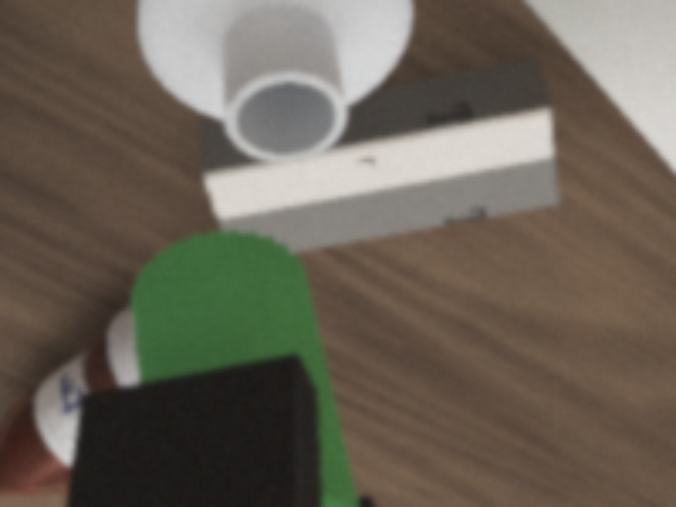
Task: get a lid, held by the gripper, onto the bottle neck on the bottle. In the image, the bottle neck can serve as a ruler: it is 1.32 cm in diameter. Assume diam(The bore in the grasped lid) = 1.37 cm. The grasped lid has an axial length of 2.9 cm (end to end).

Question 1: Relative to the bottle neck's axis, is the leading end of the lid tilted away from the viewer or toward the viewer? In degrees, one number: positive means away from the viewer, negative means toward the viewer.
2

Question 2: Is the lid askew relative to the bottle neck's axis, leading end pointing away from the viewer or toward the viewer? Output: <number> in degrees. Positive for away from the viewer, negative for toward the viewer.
2

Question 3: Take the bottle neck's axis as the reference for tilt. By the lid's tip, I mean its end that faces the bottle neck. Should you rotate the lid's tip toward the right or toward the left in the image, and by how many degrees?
Toward the right, 5°

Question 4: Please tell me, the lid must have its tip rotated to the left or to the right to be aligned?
To the right.

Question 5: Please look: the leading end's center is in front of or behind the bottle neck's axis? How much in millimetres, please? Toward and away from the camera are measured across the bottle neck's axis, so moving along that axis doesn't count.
6.9 mm behind

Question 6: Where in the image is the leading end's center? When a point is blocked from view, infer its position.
(219, 292)

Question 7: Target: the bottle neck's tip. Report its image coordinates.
(286, 119)

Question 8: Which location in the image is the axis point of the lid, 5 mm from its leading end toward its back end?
(225, 330)

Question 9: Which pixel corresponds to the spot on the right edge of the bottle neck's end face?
(347, 114)

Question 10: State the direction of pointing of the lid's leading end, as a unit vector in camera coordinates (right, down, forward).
[-0.13, -0.66, 0.74]

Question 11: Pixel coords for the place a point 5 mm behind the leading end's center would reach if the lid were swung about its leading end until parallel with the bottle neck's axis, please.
(221, 331)

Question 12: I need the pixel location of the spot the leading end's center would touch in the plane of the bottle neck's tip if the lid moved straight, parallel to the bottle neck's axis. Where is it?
(213, 170)
